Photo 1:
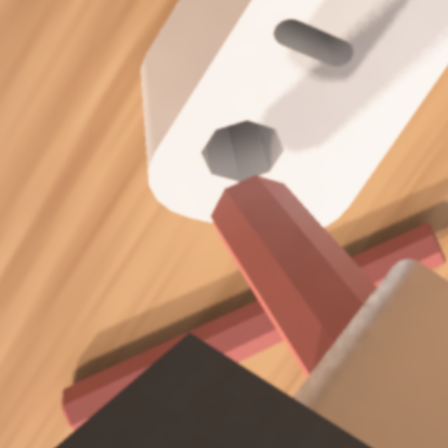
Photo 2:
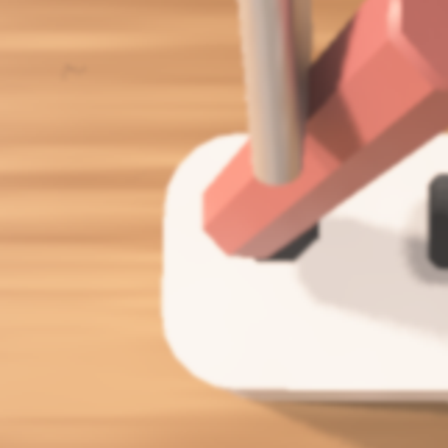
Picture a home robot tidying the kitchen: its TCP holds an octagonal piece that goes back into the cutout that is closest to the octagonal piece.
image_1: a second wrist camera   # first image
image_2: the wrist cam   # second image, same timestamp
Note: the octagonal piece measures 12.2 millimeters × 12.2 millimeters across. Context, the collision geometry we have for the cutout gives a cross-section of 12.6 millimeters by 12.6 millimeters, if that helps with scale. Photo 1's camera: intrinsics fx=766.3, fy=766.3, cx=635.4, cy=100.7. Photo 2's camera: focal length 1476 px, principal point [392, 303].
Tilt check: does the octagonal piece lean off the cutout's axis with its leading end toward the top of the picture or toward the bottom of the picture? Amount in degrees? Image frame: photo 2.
0°

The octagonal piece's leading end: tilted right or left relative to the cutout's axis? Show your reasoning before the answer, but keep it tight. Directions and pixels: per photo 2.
Leading end at [245, 214]
50 mm back along its center line: [335, 132]
If it were straight, that would be at [195, 129]
The difference has a component of 138.4 px right
At about 9.78 px/mm, that's 138.4 / 9.78 = 14.2 mm
Its back end leans asin(14.2 / 50) = 16° that way, so its leading end points left
Answer: left

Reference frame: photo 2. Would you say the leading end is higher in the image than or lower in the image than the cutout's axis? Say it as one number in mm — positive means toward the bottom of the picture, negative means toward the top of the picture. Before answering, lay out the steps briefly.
Leading end at [245, 214], cutout at [276, 220]
Gap along the axis ≈ 13.0 mm
Pushed straight in, it lands at [255, 229]
Its miss has a component of 9.5 px toward the bottom of the picture
Scale that way ≈ 6.86 px/mm
Offset = 9.5 / 6.86 = 1.4 mm
Answer: 1.4
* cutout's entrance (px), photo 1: [243, 151]
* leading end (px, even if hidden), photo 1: [252, 210]
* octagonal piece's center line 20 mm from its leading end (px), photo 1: [288, 258]
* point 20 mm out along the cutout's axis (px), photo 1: [259, 220]
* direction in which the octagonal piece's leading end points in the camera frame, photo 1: [-0.64, -0.27, 0.72]
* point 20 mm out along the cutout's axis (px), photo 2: [263, 194]
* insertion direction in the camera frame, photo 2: [0.00, 0.11, 0.99]
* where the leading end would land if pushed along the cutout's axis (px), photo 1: [242, 166]

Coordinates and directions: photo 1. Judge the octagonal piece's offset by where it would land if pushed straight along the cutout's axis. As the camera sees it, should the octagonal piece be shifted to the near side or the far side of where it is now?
the near side
